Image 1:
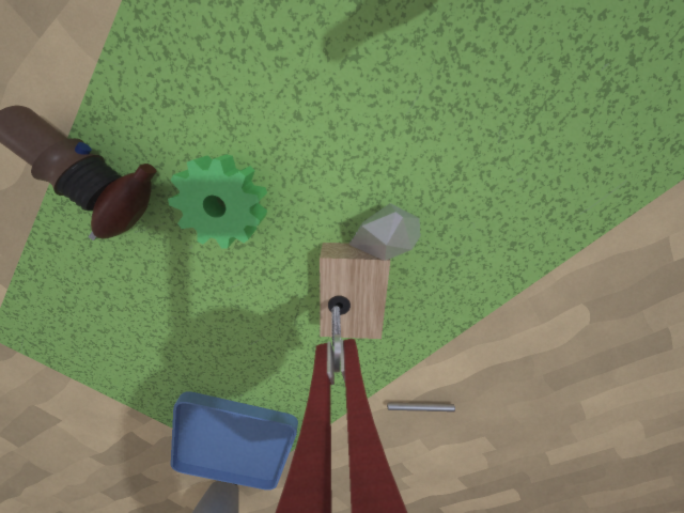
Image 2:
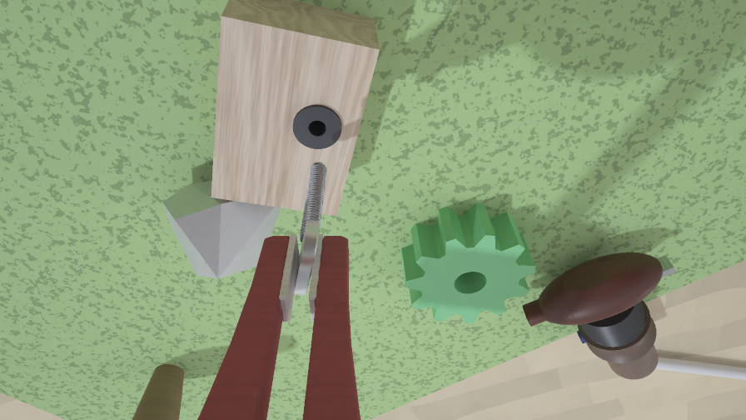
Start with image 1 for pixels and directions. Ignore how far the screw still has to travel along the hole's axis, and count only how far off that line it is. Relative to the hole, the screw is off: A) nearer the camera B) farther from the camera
A
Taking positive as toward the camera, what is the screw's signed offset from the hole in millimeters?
+6.1 mm
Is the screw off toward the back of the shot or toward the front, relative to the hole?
Toward the front
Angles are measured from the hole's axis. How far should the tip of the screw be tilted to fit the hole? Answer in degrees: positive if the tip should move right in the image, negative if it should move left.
+3°
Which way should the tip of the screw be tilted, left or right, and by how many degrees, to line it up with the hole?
Right, 3 degrees
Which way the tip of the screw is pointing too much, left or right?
It points too much to the left.
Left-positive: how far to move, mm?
-2.0 mm
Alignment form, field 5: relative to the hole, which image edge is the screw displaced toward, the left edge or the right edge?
Left edge
